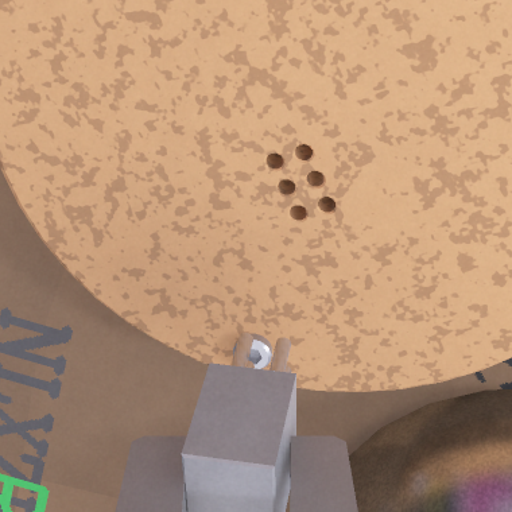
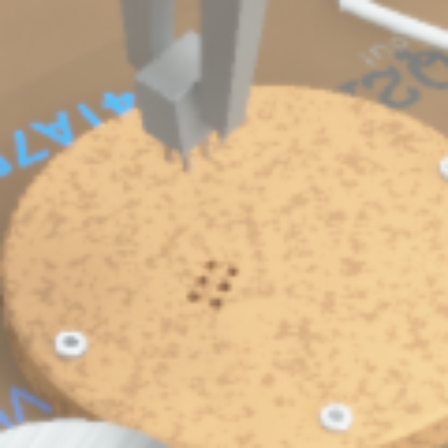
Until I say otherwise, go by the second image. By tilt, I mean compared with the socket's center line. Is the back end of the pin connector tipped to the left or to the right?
left

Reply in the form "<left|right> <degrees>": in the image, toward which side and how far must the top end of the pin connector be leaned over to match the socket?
right 7

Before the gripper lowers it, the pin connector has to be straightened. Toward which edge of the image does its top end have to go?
Right

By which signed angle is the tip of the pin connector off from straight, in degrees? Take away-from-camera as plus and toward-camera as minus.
+4°

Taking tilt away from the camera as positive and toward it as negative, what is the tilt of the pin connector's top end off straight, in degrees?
-4°

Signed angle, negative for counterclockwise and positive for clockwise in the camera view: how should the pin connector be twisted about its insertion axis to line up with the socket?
-23°

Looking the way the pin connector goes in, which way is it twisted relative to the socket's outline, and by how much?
Clockwise, 23°

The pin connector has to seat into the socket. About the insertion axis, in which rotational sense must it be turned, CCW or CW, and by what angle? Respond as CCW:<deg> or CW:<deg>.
CCW:23

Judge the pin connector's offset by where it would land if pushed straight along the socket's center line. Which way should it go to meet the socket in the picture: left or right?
Right

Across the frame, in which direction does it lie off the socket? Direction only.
left

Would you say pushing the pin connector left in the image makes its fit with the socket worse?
Yes

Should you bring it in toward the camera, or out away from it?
Out away from it

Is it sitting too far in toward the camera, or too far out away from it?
Too far in toward the camera

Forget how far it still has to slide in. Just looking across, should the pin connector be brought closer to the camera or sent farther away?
farther away
